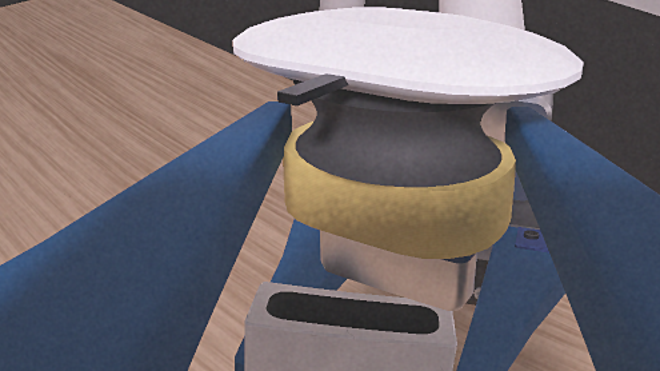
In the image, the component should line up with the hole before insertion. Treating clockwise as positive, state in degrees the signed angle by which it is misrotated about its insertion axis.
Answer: +28°
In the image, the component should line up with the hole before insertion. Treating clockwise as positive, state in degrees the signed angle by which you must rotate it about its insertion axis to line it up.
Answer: -28°
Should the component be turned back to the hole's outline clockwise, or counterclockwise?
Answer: counterclockwise
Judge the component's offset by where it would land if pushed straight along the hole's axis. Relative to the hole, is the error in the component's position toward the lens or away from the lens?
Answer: Toward the lens
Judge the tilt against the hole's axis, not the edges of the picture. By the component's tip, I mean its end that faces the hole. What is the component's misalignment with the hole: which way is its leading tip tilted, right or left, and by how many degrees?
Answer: Right, 5 degrees
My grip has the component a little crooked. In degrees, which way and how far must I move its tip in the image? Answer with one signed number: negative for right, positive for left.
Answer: 5°
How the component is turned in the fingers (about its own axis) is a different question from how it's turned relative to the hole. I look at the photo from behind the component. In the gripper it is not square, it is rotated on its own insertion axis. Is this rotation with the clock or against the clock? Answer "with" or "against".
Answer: with
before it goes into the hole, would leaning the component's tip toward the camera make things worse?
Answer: no
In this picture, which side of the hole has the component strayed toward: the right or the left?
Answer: It has strayed toward the right.
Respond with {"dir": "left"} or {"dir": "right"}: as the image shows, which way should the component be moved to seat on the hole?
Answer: {"dir": "left"}
